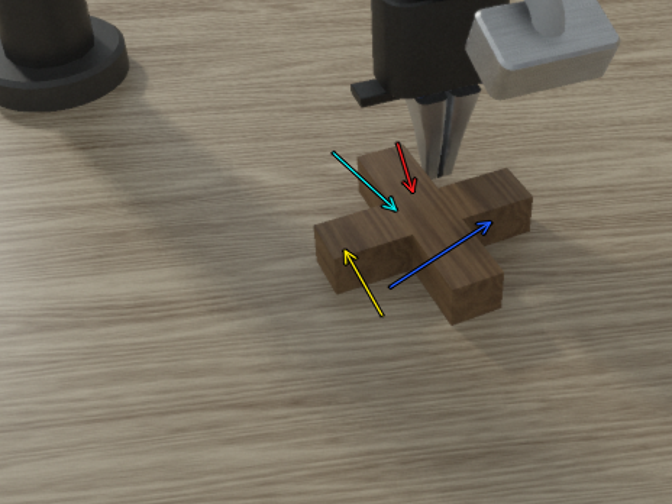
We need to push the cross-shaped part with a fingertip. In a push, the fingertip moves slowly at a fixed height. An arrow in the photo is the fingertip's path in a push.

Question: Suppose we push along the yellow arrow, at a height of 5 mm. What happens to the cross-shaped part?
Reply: It slides, and turns clockwise by about 25° (seen from above).
